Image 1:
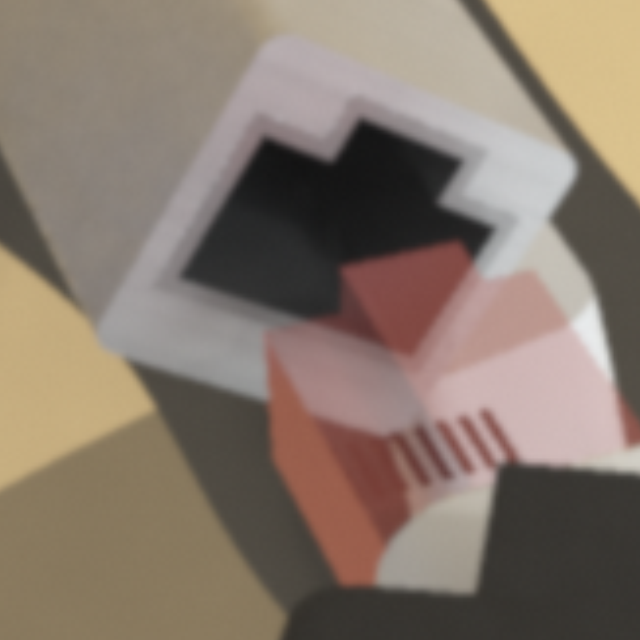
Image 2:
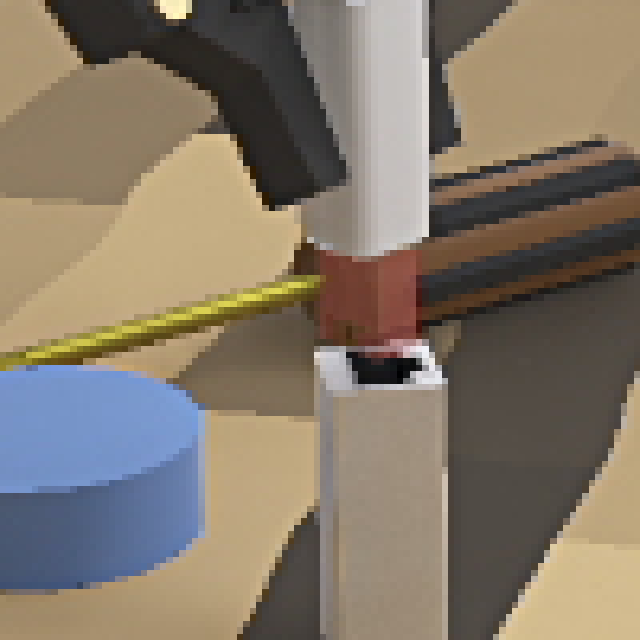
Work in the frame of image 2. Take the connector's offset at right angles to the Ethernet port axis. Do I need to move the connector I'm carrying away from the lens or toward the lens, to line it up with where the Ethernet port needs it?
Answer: I need to move it away from the lens.
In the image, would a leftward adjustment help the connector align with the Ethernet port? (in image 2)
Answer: No
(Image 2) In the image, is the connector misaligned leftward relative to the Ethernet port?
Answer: Yes
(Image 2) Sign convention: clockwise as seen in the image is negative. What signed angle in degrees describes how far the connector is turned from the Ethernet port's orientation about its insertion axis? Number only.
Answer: 34
